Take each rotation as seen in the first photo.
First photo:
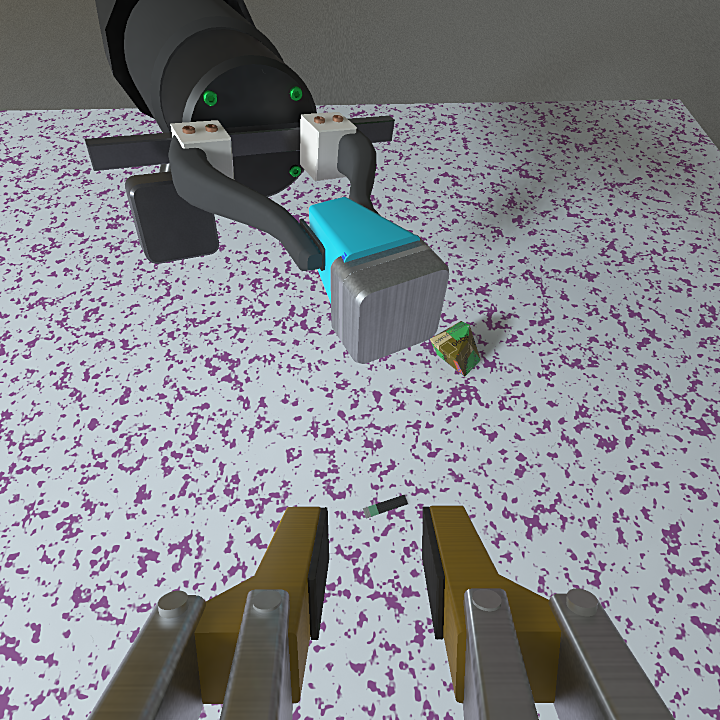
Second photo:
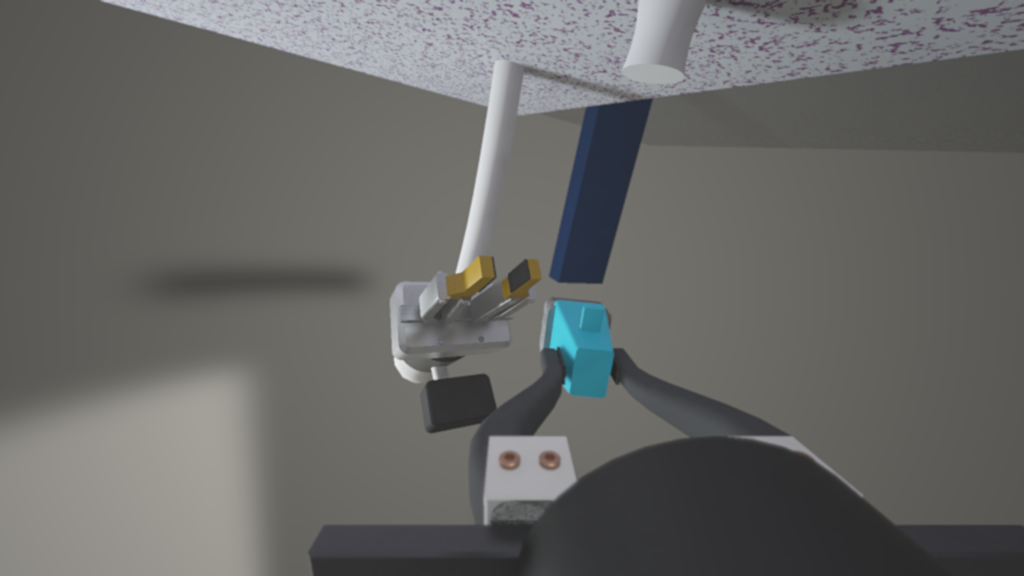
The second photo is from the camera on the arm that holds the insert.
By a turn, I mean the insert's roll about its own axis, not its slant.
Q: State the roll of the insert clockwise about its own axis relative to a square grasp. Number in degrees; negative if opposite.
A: -6
